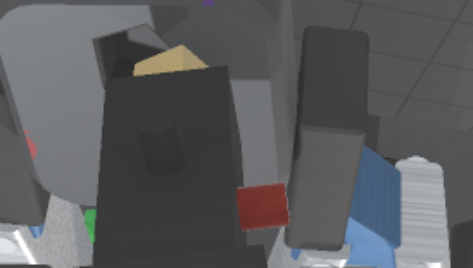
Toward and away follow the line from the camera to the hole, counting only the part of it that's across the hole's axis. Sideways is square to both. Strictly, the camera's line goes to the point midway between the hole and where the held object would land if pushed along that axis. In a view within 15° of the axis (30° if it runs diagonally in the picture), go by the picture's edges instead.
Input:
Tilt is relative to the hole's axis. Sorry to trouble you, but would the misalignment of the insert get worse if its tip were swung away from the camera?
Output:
Yes

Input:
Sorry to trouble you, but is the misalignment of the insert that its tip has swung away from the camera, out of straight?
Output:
Yes

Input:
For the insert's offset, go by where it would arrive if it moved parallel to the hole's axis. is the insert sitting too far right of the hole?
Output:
yes

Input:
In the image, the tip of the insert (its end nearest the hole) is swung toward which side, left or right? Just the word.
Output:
left

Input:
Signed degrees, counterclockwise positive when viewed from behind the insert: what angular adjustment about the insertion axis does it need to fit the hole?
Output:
-3

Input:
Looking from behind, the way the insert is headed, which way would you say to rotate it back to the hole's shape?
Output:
Clockwise.
